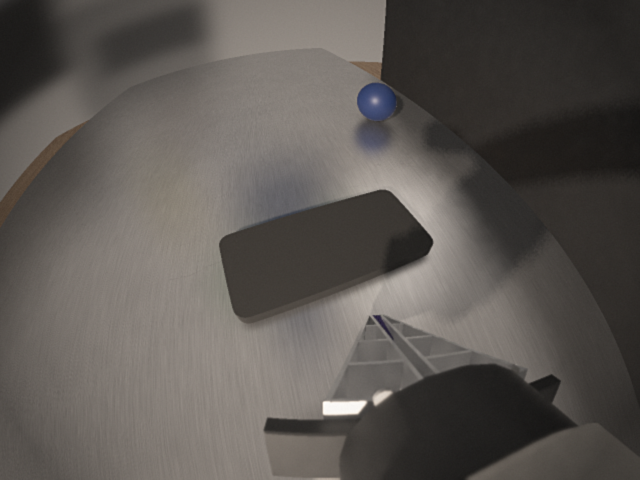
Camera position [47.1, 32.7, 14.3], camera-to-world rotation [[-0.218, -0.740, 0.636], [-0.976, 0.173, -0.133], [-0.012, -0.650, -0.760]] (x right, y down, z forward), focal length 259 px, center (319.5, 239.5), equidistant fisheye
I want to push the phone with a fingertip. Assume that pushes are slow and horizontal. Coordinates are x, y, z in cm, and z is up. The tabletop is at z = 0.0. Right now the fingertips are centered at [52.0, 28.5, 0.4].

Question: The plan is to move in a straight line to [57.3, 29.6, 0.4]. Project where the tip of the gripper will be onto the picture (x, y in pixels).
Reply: [334, 253]

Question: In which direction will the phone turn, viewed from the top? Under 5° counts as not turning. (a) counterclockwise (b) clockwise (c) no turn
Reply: c
